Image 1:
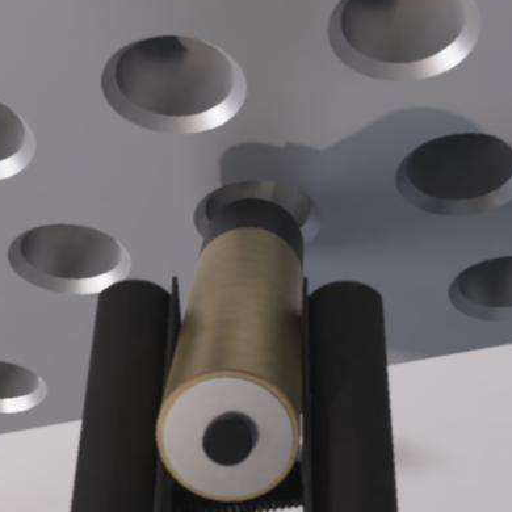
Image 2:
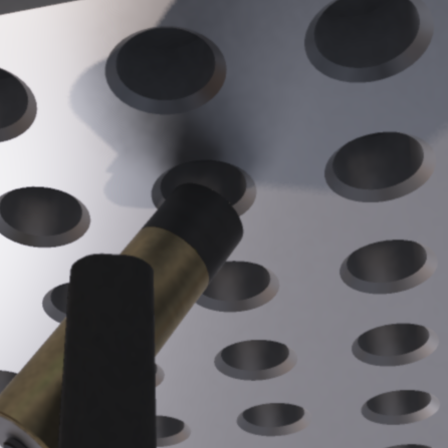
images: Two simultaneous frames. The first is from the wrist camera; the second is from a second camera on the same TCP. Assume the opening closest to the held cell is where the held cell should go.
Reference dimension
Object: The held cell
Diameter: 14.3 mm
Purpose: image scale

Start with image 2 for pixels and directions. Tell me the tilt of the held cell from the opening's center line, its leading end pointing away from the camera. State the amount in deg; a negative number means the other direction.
5
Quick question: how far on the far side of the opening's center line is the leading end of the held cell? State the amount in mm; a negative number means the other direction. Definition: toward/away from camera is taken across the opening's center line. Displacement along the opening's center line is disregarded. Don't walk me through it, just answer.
0.7
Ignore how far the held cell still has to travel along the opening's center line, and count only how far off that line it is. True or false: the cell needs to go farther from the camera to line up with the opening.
False
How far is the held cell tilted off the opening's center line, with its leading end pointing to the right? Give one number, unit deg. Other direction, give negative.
33
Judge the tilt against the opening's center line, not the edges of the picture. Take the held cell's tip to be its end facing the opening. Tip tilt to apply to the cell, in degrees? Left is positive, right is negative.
+33°
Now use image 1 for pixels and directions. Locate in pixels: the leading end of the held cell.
(253, 245)
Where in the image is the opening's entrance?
(257, 220)
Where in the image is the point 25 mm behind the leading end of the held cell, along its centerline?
(243, 324)
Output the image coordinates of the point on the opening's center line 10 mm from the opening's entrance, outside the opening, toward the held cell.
(256, 279)
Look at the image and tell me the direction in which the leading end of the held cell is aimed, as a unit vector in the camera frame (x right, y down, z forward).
[0.03, -0.17, 0.98]
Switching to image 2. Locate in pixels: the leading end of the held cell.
(208, 214)
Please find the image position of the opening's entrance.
(203, 194)
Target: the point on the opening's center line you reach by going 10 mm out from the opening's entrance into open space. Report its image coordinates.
(206, 241)
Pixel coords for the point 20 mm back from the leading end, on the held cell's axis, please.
(143, 295)
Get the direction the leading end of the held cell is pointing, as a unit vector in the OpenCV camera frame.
[0.56, -0.56, 0.61]
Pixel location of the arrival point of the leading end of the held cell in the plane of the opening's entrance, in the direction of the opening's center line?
(207, 196)
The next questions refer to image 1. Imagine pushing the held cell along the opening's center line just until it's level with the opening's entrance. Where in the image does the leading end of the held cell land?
(253, 222)
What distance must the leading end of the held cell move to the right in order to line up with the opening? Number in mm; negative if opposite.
0.5
